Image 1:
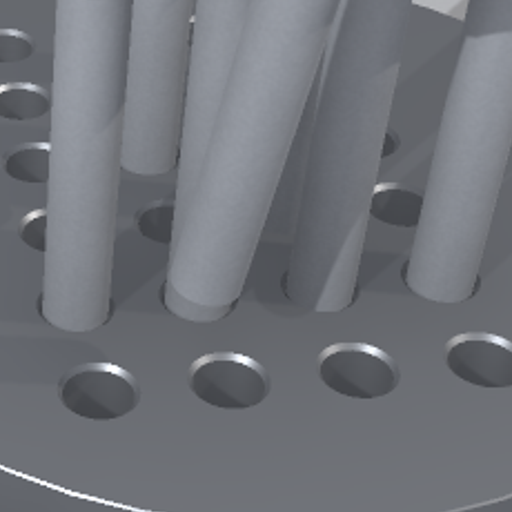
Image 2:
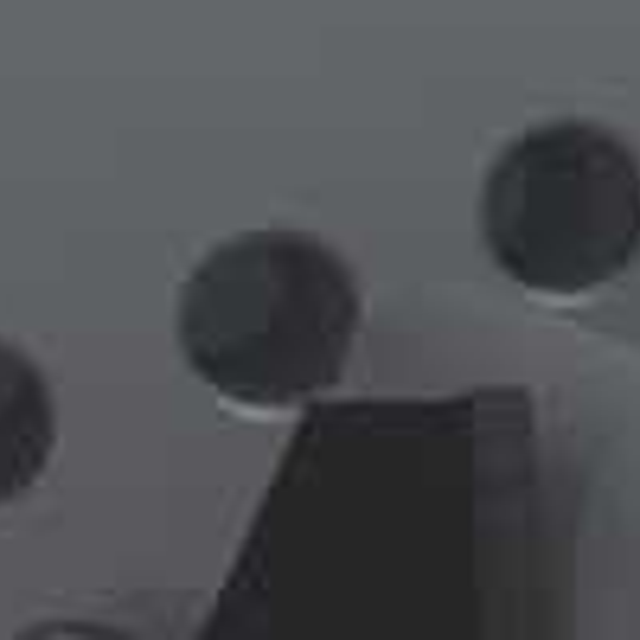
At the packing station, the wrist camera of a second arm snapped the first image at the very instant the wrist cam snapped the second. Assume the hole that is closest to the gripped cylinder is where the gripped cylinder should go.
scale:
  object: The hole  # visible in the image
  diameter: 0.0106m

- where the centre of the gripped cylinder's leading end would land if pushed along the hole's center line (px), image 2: (362, 333)
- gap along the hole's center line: 17.6 mm
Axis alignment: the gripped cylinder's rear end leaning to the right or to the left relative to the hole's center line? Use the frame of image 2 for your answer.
left
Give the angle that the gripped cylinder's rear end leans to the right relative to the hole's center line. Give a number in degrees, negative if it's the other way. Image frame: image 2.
-8
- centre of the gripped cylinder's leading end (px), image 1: (205, 280)
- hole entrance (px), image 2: (276, 325)
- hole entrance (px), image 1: (228, 380)
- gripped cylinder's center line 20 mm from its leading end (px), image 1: (240, 173)
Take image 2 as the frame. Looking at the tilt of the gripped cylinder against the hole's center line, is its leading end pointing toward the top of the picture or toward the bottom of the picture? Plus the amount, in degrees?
2° down
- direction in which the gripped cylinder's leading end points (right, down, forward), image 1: [-0.10, 0.72, 0.69]
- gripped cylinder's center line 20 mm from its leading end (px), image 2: (501, 418)
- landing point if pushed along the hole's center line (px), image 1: (194, 372)
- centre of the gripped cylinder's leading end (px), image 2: (440, 372)
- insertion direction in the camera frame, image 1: [0.02, 0.77, 0.64]
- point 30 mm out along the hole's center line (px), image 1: (252, 219)
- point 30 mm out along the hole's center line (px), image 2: (402, 399)
